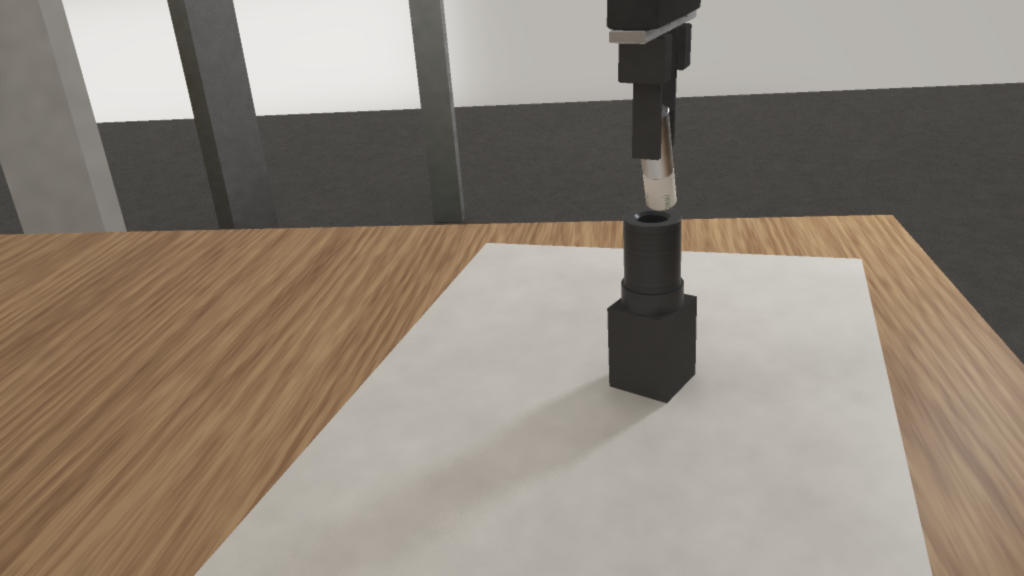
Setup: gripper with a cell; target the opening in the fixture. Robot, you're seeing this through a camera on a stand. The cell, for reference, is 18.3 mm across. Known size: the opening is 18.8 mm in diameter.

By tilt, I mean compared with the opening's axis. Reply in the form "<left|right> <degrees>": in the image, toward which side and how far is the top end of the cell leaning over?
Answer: left 5

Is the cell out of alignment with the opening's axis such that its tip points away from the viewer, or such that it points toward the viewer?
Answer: away

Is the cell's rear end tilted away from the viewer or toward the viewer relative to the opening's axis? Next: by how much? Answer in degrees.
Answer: 20° toward
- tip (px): [661, 201]
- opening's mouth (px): [652, 216]
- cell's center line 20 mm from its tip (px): [658, 175]
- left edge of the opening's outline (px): [636, 217]
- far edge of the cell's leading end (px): [660, 192]
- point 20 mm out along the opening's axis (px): [652, 185]
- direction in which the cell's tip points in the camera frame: [0.20, 0.71, 0.67]
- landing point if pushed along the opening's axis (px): [661, 217]
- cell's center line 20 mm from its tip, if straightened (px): [661, 169]
